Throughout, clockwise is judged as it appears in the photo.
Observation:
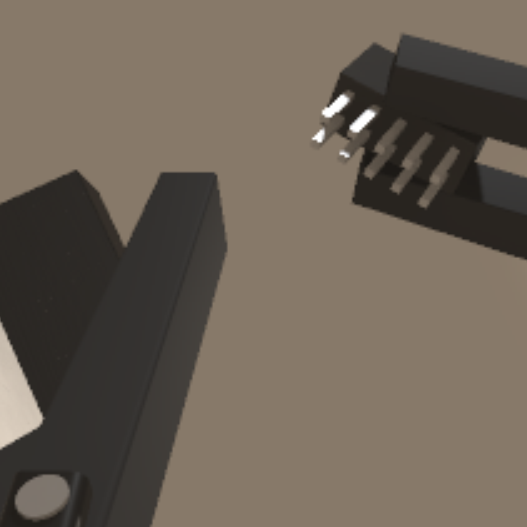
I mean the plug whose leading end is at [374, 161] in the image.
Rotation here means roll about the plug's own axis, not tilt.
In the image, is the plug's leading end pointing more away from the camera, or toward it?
toward
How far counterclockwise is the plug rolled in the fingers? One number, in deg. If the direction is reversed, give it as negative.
-5
